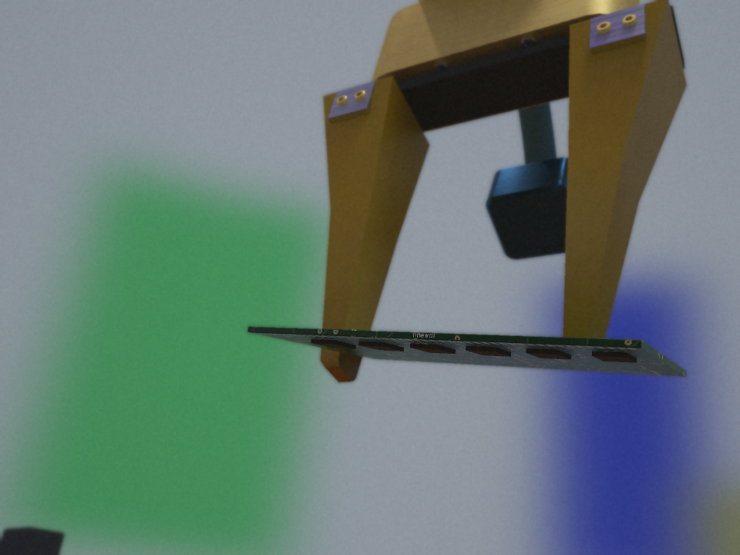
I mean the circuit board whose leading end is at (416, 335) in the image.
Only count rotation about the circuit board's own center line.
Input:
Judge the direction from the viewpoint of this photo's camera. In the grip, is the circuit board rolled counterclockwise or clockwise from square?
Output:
clockwise
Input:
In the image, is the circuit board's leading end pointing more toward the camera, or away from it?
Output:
toward
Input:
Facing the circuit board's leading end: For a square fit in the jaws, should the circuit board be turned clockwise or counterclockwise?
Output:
counterclockwise
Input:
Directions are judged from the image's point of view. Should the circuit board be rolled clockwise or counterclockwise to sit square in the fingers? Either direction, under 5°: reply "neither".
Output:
counterclockwise
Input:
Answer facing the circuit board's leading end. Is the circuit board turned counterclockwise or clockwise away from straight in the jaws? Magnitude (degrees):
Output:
clockwise, 7°
